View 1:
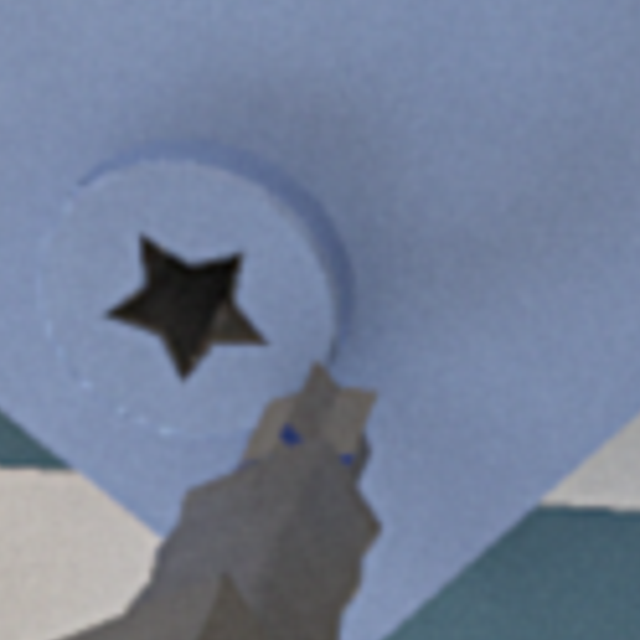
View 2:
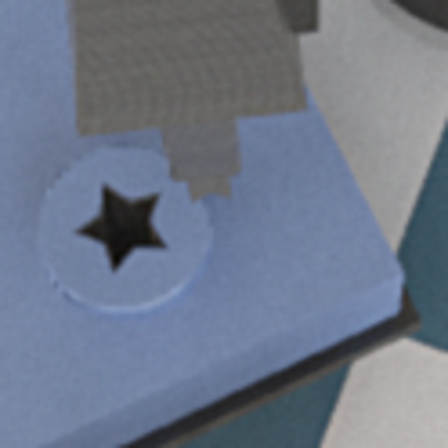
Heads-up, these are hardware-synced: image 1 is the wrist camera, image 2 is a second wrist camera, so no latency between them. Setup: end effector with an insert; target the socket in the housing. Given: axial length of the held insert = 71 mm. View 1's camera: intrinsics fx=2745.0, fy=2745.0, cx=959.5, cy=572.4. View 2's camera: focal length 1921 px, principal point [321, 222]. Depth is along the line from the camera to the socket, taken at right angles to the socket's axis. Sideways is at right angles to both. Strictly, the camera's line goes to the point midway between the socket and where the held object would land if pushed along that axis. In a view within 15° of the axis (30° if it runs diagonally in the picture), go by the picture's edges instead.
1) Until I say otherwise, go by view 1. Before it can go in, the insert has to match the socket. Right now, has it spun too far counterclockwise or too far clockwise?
clockwise

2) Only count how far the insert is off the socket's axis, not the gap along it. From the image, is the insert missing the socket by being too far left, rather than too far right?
No

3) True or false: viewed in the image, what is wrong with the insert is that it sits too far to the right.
True

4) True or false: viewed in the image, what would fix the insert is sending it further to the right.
False

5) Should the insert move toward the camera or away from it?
toward
